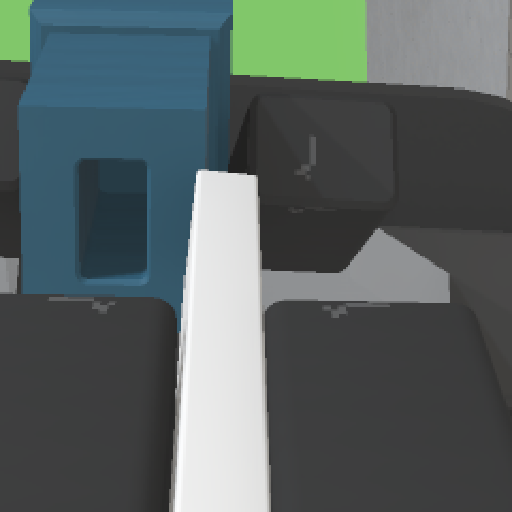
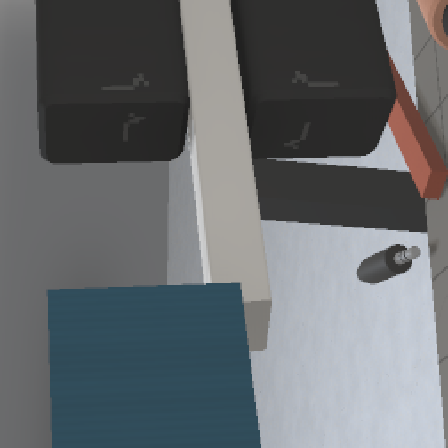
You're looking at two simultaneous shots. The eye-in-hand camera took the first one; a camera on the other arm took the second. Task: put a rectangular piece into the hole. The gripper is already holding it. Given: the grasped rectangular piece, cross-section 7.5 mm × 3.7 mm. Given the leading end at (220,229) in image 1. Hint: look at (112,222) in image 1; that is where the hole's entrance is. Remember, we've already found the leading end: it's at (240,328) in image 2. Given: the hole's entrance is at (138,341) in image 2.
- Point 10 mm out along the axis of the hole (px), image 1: (96,303)
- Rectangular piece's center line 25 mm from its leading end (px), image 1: (215,485)
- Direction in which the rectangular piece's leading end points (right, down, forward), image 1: [0.00, -0.30, 0.96]
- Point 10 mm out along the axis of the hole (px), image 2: (129,208)
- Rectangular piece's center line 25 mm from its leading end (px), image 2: (204,31)
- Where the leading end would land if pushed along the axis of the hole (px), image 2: (241,337)
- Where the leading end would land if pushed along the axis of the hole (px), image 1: (221,224)
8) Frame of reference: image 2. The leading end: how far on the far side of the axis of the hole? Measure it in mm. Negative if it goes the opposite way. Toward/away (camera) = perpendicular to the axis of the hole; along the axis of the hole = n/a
0.9
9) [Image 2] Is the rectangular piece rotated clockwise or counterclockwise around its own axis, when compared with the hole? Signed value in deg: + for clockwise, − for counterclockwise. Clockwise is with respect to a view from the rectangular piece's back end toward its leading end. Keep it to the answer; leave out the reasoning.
5
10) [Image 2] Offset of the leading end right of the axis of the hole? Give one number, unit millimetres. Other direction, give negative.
6.6
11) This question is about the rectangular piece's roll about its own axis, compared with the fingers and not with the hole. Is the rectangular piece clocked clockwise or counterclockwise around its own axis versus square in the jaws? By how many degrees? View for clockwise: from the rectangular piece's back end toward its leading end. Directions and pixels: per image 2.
Clockwise, 5 degrees
